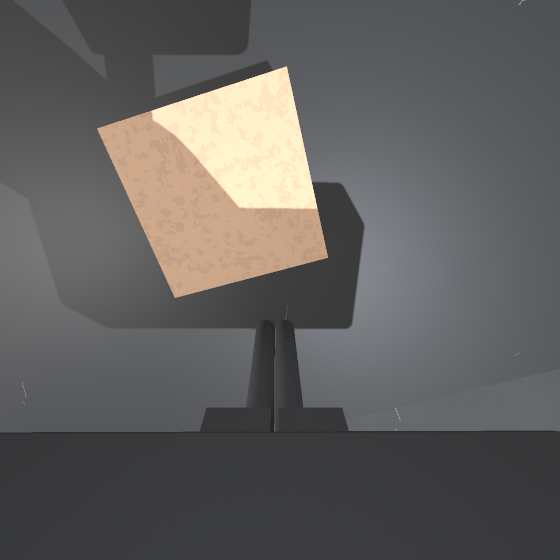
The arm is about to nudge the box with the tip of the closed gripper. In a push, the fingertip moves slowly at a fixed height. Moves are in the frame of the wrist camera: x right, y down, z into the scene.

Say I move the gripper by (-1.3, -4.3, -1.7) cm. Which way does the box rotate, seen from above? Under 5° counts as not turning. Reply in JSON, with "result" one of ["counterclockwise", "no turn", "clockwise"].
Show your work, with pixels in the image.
The push goes from (275, 328) to (246, 240).
In the image, it goes mostly up.
The center of mass is at (228, 196).
The push's line passes through the center of mass.
Pushing up, through the center of mass, slides it with almost no turn.
Answer: {"result": "no turn"}
